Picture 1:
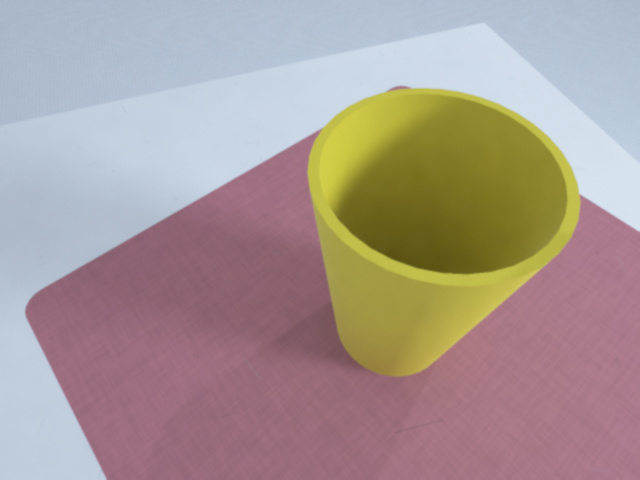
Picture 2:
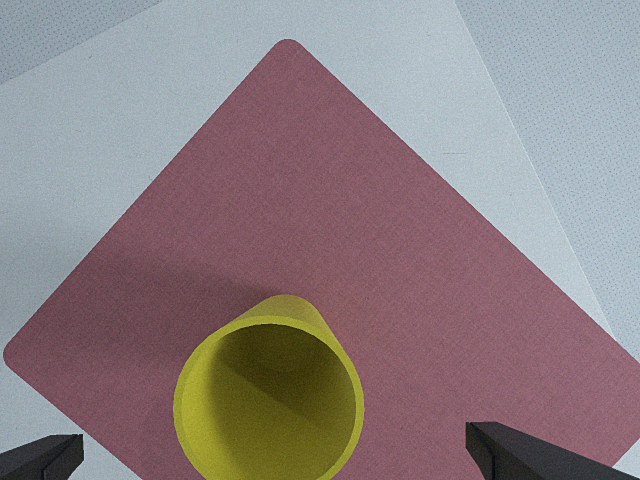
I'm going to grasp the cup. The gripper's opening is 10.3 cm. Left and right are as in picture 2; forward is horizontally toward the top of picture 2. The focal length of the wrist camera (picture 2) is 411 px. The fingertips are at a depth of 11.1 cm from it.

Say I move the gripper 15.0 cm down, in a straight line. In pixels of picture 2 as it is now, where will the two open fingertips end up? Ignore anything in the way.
(214, 314) and (376, 310)

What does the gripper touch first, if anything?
The cup

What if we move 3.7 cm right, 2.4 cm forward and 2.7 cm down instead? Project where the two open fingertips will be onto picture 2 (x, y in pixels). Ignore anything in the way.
(238, 330) and (544, 322)

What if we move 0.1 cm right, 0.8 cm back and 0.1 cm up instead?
(86, 476) and (467, 463)

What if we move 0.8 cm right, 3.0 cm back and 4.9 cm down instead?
(176, 450) and (437, 442)
